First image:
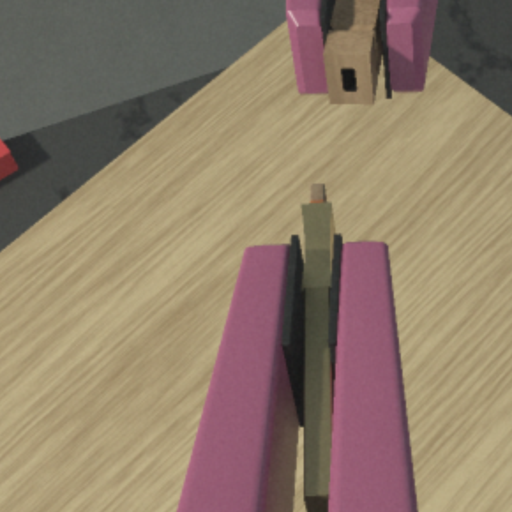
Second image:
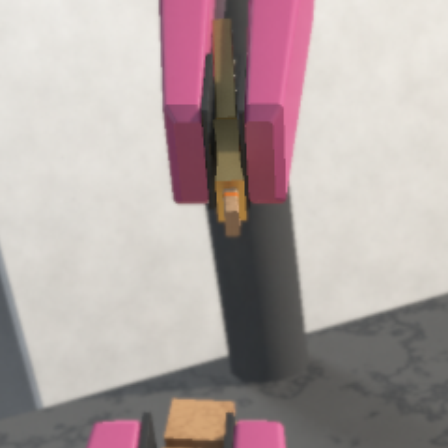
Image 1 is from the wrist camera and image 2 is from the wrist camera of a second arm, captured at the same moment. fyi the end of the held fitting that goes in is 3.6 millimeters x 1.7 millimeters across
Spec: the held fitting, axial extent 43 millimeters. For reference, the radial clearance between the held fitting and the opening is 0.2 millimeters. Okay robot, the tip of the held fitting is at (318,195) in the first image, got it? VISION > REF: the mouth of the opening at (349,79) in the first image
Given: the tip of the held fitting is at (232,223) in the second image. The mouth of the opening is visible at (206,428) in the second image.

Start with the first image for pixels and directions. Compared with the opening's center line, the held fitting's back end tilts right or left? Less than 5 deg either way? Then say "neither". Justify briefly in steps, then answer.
Leading end at (318,195)
30 mm back along its center line: (321,398)
If it were straight, that would be at (275,401)
The difference has a component of 44.5 px right
At about 10.34 px/mm, that's 44.5 / 10.34 = 4.3 mm
Its back end leans asin(4.3 / 30) = 8° that way, so its leading end points left
Final answer: Right
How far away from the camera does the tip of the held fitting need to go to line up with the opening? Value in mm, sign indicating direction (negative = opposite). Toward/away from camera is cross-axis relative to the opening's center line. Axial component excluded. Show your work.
The first image: leading end at (318,195), opening at (349,79)
The second image: leading end at (232,223), opening at (206,428)
Let g be the gap along the axis, d the offset away from the first image's camera, and s the offset to the right in the first image
s ≈ -0.8 mm
In the first image it looks 13.4 mm out along the axis: 0.6 g + 0.8 d = 13.4
In the second image it looks 24.1 mm out along the axis: 0.72 g - 0.62 d - 0.32 s = 24.1
Solving: g = 28.9 mm, d = -4.9 mm
Final answer: 4.9
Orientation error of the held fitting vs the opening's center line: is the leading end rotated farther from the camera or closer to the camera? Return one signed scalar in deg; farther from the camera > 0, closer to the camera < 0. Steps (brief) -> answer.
If it were straight, the held fitting would be seen about 43° from end-on
It's seen about 41° from end-on
Its back end leans 43 - 41 = 2° closer to the camera, so its leading end points farther from the camera
Final answer: 2
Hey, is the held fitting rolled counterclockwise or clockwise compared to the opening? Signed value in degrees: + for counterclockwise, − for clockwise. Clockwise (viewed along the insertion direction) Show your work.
Across its leading end, its midline runs from (311,195) to (326,194)
Matched to the opening, that would run from (311,195) to (326,194)
So it's rolled about 0°
Final answer: 0
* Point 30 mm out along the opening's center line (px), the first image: (317,232)
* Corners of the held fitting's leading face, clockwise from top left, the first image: (309,183), (324,182), (327,206), (313,207)
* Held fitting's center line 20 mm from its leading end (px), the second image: (227,130)
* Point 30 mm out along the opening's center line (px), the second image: (240,253)
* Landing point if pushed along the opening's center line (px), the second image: (197,393)
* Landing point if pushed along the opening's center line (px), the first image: (349,48)
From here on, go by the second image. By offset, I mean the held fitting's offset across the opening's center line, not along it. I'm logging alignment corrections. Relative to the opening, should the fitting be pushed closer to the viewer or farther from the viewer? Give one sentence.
It should be pushed farther from the viewer.
